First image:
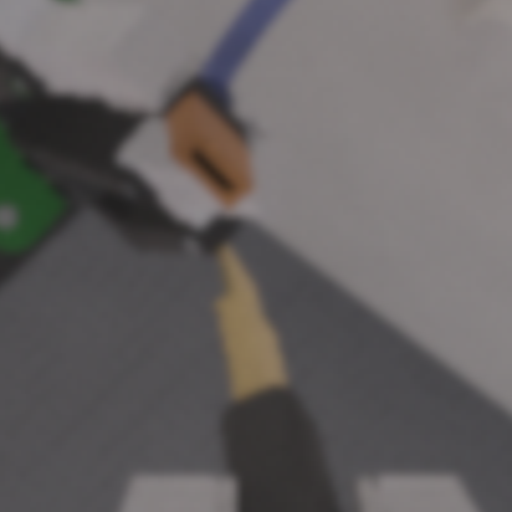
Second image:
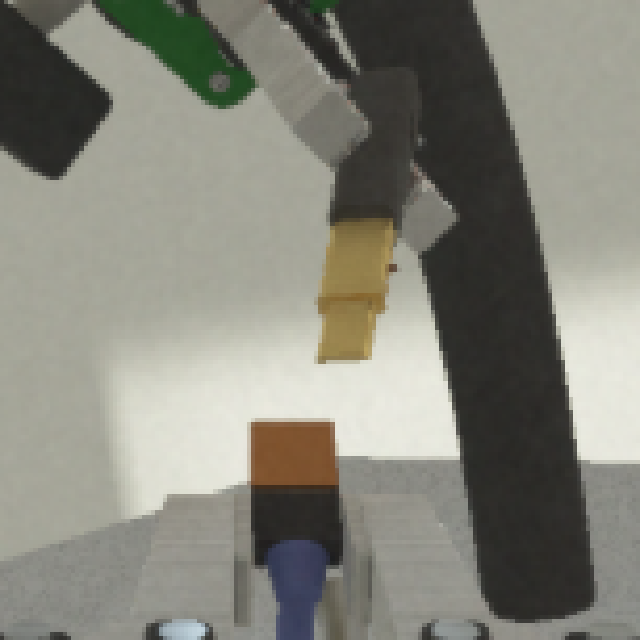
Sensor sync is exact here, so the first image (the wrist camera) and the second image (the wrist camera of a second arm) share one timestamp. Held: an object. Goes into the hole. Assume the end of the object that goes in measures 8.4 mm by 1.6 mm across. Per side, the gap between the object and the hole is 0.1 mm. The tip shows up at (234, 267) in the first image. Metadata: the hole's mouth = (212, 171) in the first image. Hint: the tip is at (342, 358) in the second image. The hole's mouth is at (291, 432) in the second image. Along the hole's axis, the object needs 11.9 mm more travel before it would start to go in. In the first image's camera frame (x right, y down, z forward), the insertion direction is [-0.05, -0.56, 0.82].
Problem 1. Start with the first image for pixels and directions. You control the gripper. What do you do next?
Swing the object's tail end 4° left and 9° closer to the camera, pivoting on its tip. Turn it 14° counterclockwise, as seen from its tail end. Shift the object 2 mm left and 8 mm closer to the camera. Then push it straight in.
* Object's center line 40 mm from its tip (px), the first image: (280, 477)
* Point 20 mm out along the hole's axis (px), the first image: (218, 238)
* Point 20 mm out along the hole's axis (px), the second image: (287, 342)
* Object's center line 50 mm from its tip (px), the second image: (374, 160)
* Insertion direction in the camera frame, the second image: [0.00, 0.73, -0.69]
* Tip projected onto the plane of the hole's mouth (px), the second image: (347, 413)
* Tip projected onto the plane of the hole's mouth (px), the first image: (230, 227)
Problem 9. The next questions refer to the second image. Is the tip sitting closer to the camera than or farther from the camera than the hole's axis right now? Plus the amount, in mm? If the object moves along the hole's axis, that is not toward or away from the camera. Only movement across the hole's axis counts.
Closer, 3 mm
